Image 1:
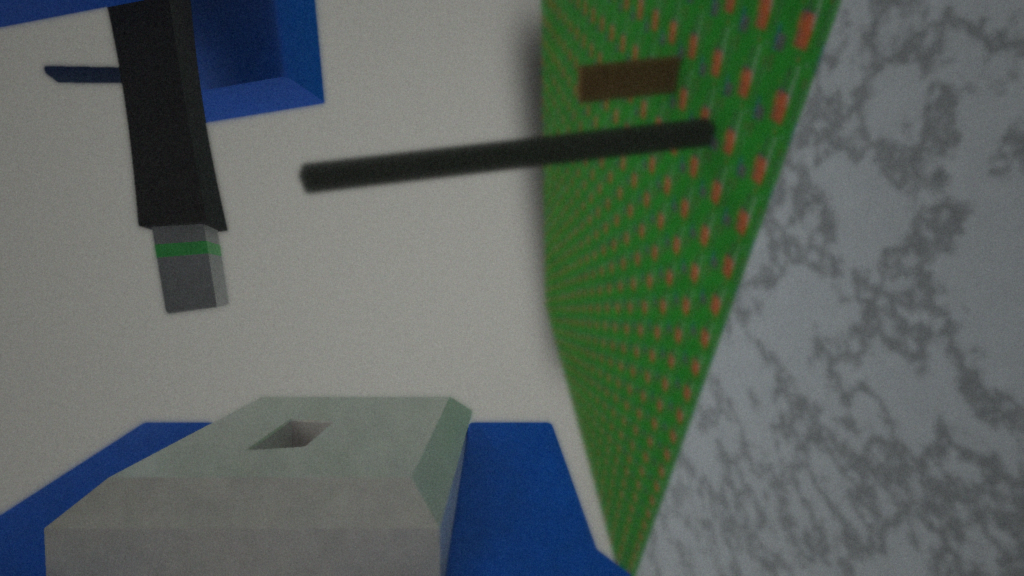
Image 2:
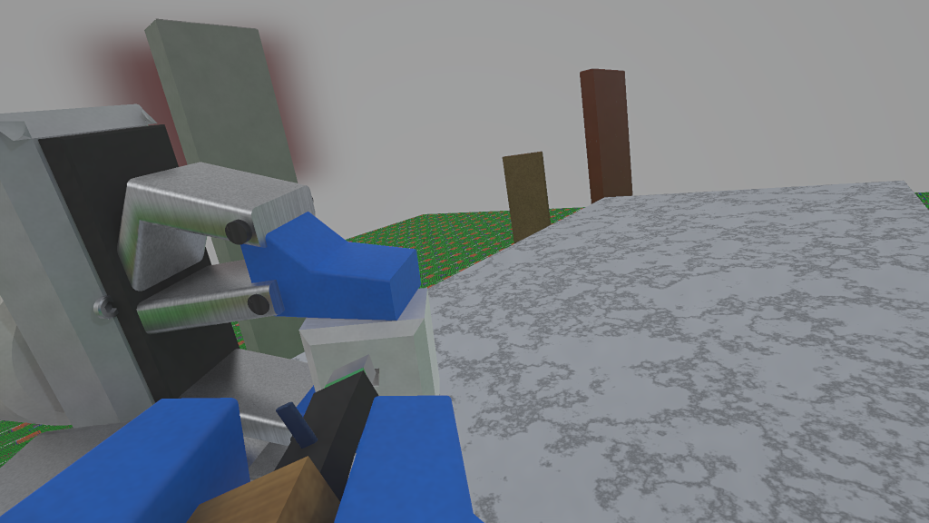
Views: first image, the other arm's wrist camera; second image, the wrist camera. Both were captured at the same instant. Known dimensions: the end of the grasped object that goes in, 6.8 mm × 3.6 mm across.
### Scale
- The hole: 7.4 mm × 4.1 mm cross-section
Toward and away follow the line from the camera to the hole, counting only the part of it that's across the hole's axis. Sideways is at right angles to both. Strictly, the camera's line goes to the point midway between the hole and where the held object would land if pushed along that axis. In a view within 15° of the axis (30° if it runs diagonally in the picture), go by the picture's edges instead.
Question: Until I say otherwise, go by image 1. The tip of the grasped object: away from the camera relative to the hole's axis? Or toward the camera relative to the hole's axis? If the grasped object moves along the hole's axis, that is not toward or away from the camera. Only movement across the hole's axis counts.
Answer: away
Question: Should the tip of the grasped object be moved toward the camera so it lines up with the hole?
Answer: yes
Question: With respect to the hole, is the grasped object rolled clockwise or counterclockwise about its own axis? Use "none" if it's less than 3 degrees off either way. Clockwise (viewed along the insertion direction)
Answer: counterclockwise
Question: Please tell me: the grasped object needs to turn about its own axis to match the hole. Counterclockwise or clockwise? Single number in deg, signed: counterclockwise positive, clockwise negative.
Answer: -20.8
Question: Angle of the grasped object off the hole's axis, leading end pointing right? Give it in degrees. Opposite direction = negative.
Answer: 6.5
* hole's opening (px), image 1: [295, 433]
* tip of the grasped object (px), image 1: [201, 309]
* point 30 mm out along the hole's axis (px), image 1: [287, 83]
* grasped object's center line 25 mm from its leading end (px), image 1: [156, 32]
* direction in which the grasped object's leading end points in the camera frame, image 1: [0.13, 0.99, 0.05]
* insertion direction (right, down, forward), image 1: [0.00, 1.00, 0.05]
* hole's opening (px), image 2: [362, 378]
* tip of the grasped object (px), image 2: [357, 370]
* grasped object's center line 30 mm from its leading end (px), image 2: [291, 516]
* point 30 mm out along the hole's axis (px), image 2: [322, 516]
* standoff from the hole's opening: 10.6 mm
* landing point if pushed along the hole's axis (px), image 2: [367, 336]
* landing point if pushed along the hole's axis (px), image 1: [204, 422]
